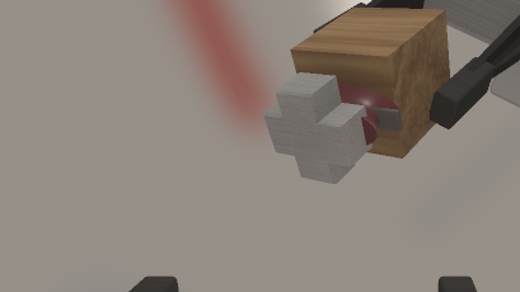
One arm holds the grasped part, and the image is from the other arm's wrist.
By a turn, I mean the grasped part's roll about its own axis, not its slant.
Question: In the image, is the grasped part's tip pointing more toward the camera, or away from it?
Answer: toward
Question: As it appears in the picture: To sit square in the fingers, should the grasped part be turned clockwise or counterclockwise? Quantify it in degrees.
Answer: clockwise, 20 degrees
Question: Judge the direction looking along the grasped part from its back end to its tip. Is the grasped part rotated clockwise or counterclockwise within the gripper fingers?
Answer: clockwise
